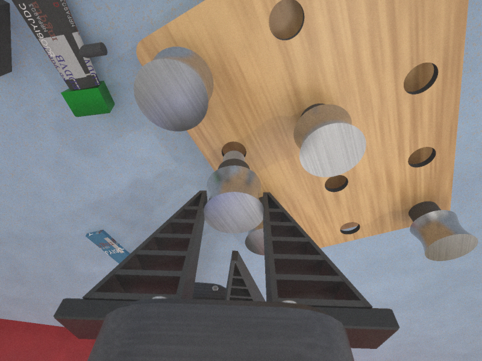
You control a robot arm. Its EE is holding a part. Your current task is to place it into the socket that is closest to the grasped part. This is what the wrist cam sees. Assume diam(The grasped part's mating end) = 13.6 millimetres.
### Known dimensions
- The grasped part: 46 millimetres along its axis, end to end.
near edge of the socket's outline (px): (234, 141)
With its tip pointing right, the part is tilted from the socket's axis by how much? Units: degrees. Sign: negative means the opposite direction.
-3
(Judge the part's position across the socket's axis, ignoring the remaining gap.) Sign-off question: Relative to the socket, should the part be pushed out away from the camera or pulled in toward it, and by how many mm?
In toward the camera, 3.2 mm
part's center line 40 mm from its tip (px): (234, 205)
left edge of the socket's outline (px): (221, 151)
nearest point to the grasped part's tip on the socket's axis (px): (233, 155)
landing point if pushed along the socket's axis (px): (234, 156)
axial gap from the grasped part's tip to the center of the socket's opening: 3.1 mm
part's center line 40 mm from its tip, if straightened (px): (230, 205)
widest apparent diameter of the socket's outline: 25 px
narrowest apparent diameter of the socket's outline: 21 px
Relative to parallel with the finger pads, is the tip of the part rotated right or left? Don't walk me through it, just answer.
left
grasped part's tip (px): (233, 159)
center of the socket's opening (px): (233, 152)
